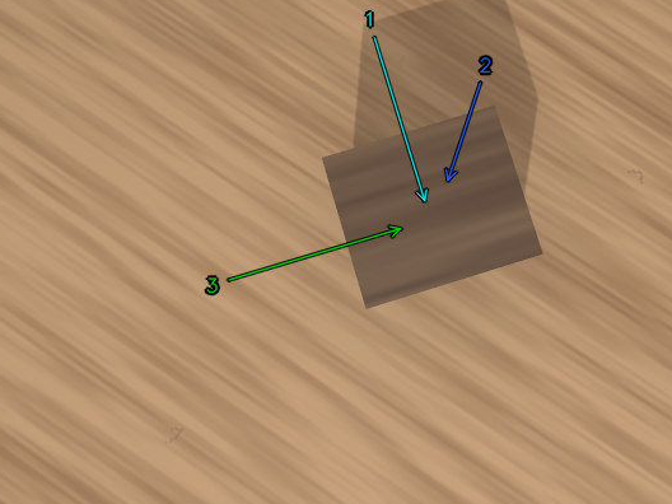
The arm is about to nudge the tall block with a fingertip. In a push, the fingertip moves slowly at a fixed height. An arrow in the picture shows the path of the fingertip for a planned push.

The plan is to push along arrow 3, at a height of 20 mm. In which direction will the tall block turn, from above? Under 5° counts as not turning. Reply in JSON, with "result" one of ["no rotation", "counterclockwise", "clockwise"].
{"result": "no rotation"}

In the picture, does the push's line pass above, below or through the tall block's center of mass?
Through it

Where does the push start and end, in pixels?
From [228, 280] to [400, 228]
